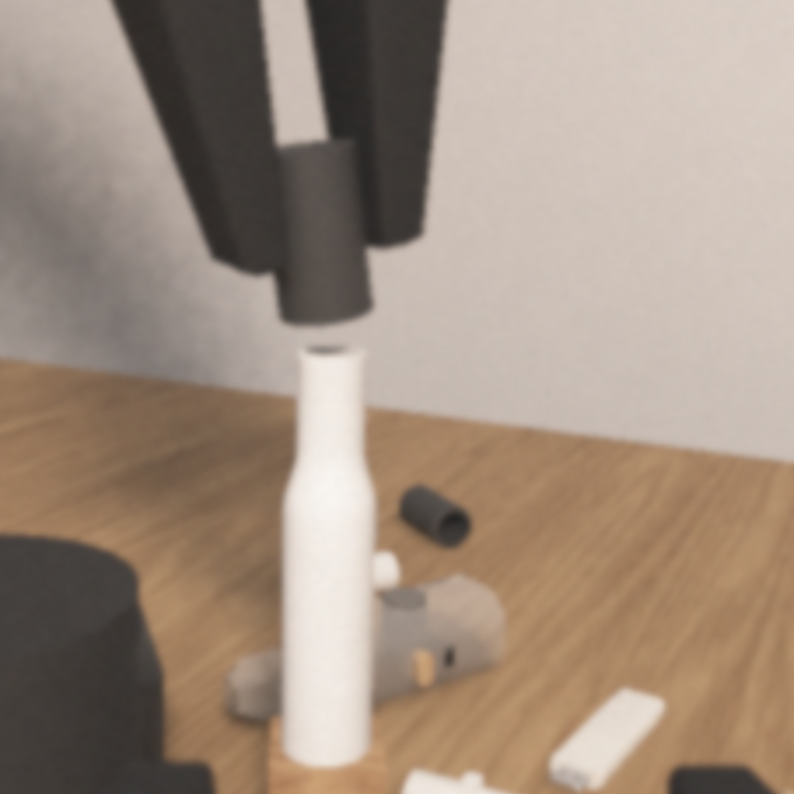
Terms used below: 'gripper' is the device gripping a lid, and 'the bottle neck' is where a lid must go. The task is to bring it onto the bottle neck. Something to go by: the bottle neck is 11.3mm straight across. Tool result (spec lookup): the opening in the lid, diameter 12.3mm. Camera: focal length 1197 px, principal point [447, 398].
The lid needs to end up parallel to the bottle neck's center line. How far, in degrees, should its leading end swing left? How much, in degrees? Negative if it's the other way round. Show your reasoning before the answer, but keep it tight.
Leading end at [327, 313]
20 mm back along its center line: [311, 195]
If it were straight, that would be at [328, 193]
The difference has a component of 17.6 px left
At about 6.16 px/mm, that's 17.6 / 6.16 = 2.9 mm
Its back end leans asin(2.9 / 20) = 8° that way, so its leading end points right
Final answer: 8
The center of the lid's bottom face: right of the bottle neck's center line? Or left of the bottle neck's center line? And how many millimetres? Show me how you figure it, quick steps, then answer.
Leading end at [327, 313], bottle neck at [332, 352]
Gap along the axis ≈ 6.1 mm
Pushed straight on, it lands at [326, 349]
Its miss has a component of 5.8 px left
Scale that way ≈ 5.97 px/mm
Offset = 5.8 / 5.97 = 1.0 mm
Final answer: 1.0 mm left
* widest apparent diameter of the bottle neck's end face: 67 px
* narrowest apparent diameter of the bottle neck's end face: 13 px
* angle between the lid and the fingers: 0°
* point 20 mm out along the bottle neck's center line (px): [334, 232]
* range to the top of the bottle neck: 20.2 cm
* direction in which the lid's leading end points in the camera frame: [0.10, 0.94, 0.33]
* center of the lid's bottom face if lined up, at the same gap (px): [332, 315]
